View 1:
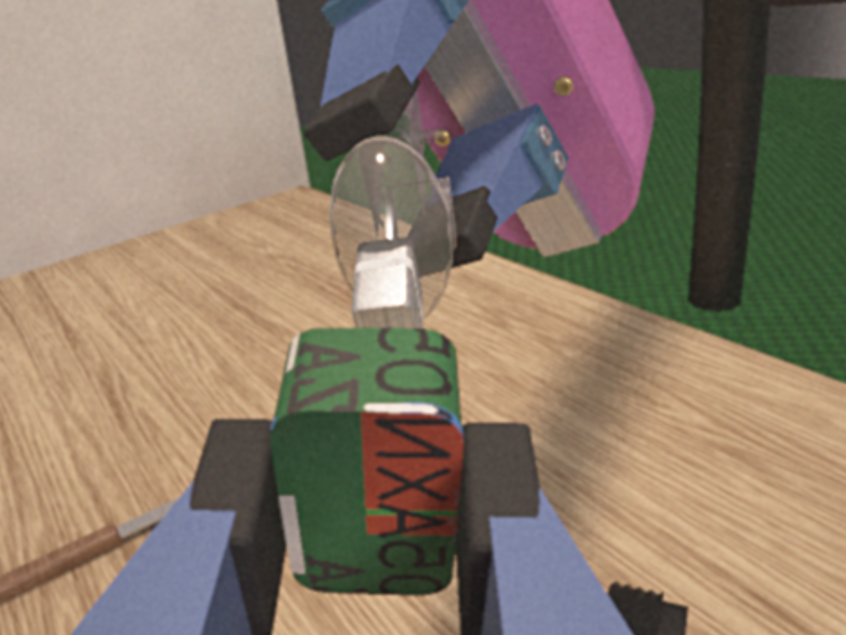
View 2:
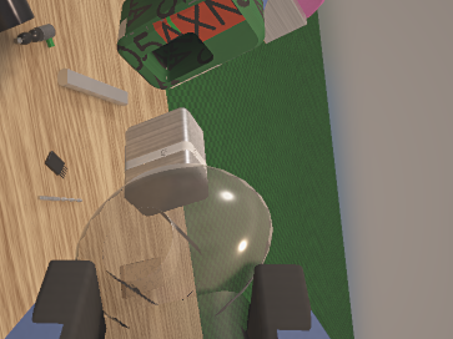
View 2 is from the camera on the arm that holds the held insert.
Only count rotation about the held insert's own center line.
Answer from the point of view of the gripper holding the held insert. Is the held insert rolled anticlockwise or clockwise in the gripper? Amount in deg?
24 degrees anticlockwise

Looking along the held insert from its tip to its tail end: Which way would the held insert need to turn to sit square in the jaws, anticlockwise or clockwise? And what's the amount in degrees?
24 degrees anticlockwise

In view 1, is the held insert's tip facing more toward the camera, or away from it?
toward

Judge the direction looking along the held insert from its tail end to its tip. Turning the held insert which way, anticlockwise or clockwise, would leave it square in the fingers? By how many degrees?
24 degrees clockwise
